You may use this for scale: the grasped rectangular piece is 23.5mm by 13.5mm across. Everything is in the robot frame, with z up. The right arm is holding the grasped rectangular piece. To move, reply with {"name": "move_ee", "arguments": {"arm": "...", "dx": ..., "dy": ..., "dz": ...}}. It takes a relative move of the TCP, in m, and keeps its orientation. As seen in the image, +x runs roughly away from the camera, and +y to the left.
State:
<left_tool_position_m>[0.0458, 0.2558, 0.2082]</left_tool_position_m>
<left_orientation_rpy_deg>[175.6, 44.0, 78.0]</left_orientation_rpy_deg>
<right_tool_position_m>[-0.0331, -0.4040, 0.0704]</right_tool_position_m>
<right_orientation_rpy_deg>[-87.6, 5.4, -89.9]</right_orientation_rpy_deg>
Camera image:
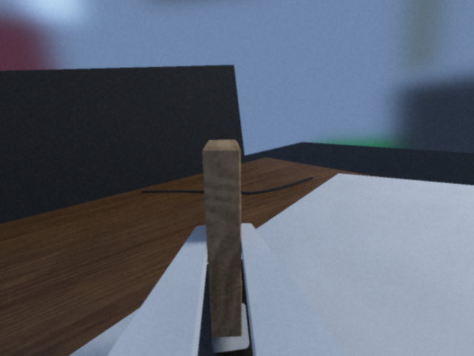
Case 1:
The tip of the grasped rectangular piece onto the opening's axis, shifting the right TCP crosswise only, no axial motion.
{"name": "move_ee", "arguments": {"arm": "right", "dx": 0.0001, "dy": -0.0011, "dz": 0.0000}}
